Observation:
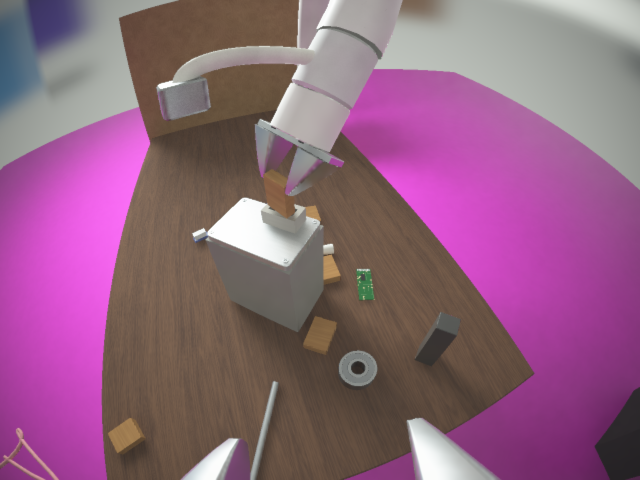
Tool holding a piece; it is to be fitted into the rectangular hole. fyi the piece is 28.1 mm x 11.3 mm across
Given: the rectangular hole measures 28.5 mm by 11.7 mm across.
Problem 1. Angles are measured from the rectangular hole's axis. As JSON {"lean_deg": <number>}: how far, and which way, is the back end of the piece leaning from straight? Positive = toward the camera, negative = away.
{"lean_deg": 7}
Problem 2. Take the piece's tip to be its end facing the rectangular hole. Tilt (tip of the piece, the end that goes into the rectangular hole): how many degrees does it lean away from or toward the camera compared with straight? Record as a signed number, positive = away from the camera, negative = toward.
7°
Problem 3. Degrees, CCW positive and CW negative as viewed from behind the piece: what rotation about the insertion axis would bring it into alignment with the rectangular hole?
16°
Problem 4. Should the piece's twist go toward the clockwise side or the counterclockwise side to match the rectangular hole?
counterclockwise
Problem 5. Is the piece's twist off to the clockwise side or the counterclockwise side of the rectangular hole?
clockwise
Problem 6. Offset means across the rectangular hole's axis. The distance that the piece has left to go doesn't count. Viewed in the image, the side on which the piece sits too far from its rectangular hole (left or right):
Left
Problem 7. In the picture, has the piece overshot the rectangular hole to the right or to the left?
It has overshot to the left.
